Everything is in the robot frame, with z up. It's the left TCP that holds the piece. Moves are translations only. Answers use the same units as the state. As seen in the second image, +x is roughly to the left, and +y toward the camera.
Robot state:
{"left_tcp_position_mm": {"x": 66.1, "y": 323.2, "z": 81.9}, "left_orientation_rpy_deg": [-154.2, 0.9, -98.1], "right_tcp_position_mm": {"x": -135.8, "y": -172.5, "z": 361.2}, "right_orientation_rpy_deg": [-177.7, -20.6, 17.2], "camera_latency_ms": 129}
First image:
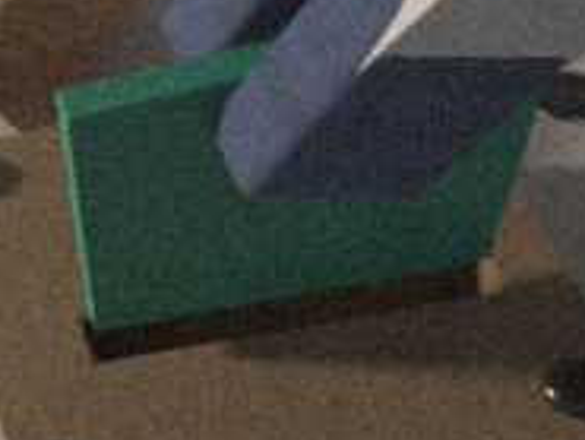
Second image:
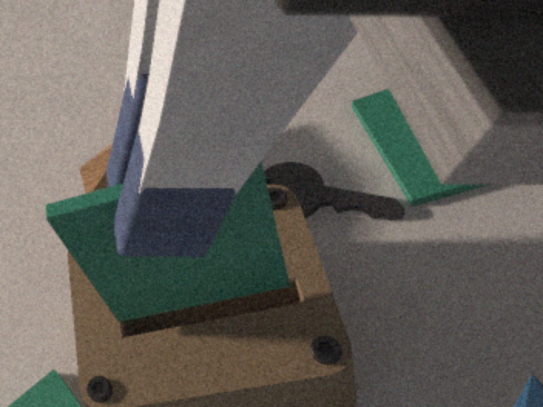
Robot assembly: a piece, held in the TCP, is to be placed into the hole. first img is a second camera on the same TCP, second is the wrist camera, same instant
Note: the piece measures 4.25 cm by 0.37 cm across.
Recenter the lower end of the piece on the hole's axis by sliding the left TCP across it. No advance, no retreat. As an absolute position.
{"x": 65.5, "y": 323.2, "z": 81.9}

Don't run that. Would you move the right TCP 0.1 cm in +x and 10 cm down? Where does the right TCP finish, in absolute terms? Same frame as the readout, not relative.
{"x": -134.8, "y": -172.5, "z": 261.2}
